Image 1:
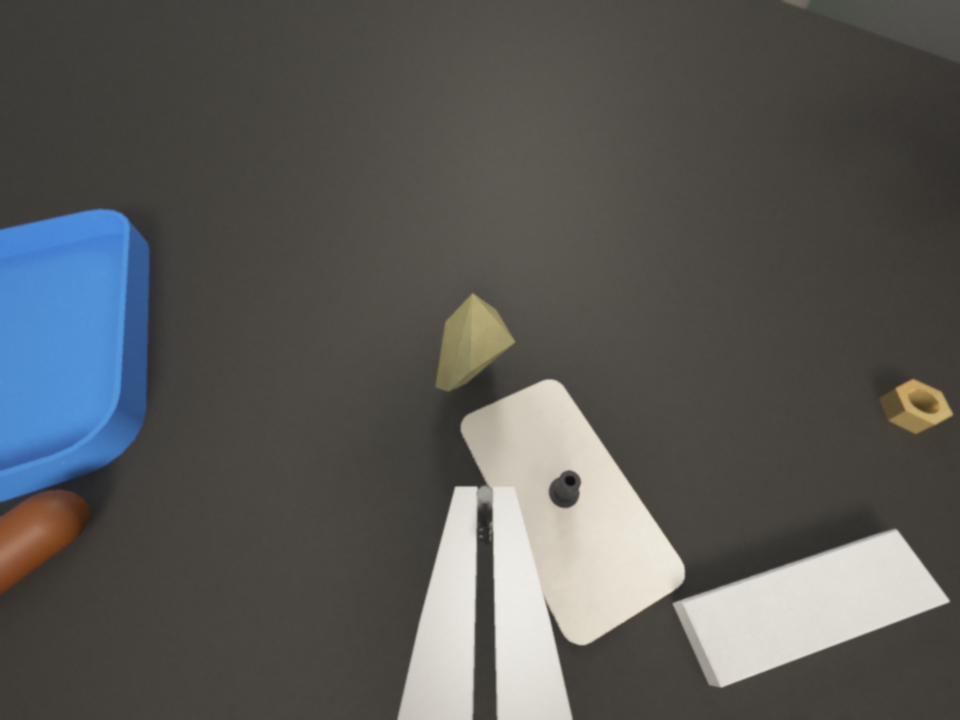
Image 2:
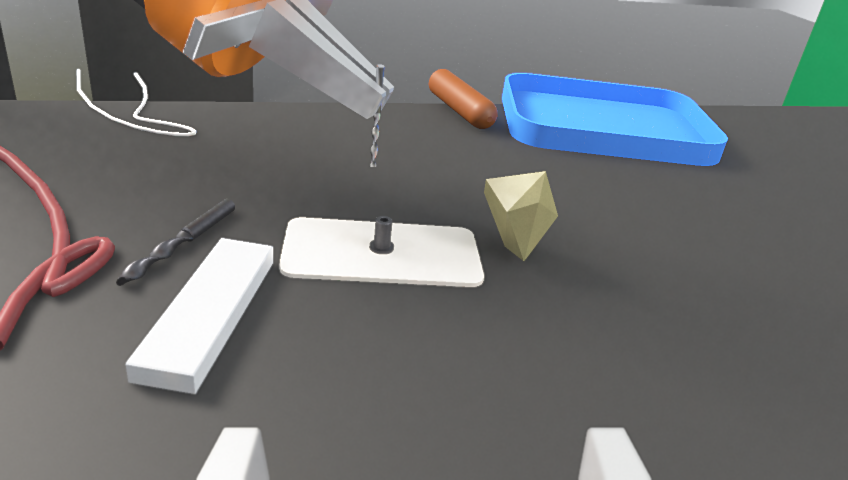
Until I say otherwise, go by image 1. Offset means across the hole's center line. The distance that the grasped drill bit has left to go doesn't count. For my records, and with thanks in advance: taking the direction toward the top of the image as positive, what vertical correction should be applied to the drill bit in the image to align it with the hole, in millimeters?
+23 mm

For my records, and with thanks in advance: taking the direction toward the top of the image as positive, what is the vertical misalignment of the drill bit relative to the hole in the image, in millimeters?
-23 mm

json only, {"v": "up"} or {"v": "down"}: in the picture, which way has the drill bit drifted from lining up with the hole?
{"v": "down"}

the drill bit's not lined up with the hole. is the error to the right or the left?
to the left
